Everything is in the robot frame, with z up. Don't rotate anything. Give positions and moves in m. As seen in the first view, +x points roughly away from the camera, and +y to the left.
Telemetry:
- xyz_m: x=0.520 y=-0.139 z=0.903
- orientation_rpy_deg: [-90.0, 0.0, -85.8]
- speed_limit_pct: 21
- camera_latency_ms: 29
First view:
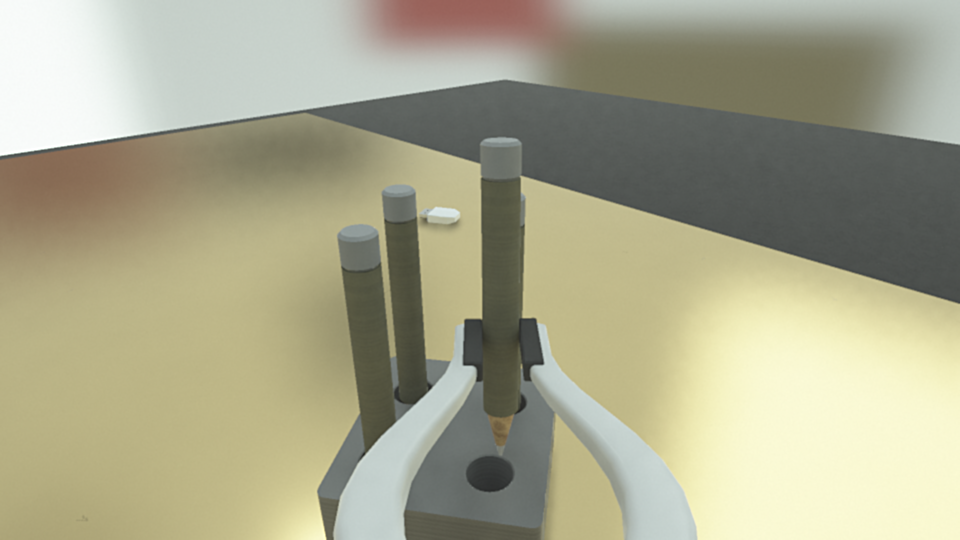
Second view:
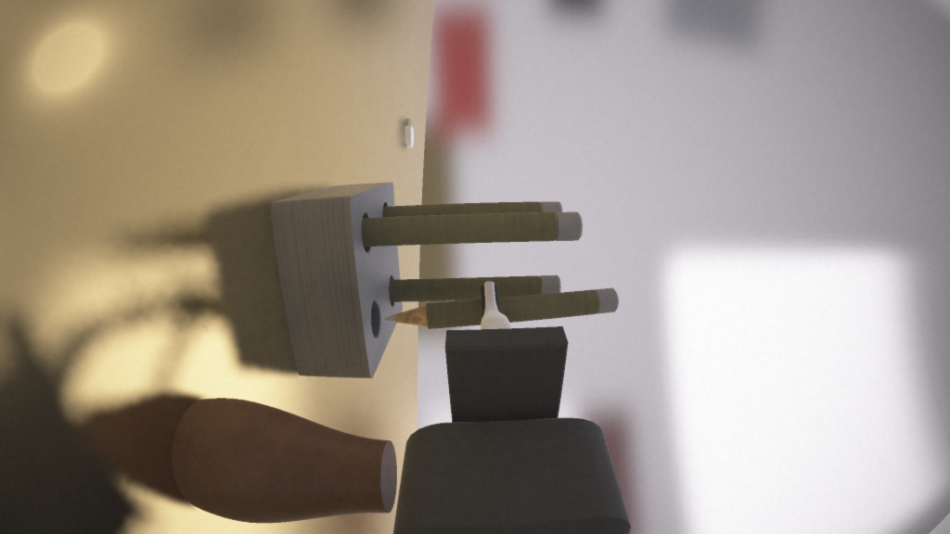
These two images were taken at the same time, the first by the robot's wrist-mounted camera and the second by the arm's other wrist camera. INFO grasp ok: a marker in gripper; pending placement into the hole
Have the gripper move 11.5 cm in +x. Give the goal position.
x=0.635 y=-0.139 z=0.903
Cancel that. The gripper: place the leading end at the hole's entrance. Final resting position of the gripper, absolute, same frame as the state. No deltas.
x=0.514 y=-0.136 z=0.901
